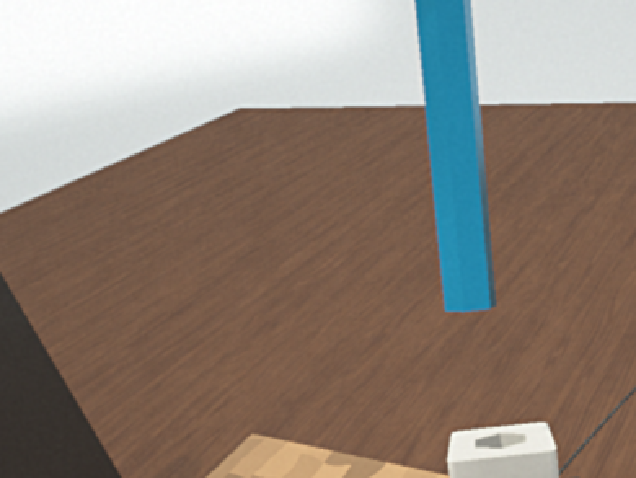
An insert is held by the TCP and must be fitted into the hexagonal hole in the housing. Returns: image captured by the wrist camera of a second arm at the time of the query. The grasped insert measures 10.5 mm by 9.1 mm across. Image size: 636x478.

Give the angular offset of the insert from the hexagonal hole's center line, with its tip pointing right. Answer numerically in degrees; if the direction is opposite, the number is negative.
-1
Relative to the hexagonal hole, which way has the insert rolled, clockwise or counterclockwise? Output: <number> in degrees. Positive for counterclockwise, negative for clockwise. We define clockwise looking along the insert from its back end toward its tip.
-15
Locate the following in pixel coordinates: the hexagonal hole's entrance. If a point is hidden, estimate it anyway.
(500, 440)
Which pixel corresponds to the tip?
(471, 308)
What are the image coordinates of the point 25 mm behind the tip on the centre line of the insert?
(459, 177)
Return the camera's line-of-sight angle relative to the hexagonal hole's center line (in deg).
75
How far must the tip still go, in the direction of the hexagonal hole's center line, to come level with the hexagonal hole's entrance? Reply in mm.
27.3 mm
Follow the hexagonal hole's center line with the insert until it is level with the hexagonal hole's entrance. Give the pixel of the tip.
(486, 442)
